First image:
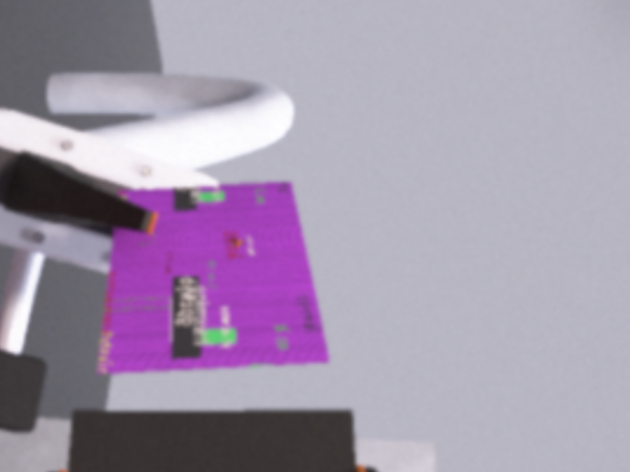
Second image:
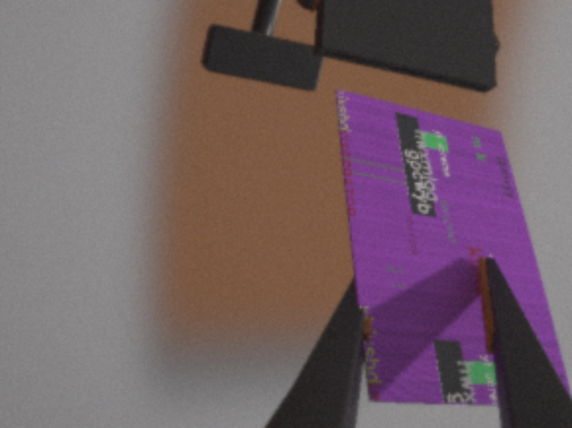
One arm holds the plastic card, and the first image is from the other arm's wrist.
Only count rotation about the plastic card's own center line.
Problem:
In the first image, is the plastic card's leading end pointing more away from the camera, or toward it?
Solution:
toward
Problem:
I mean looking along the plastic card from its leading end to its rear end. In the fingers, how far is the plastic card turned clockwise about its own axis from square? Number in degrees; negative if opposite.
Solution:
-30
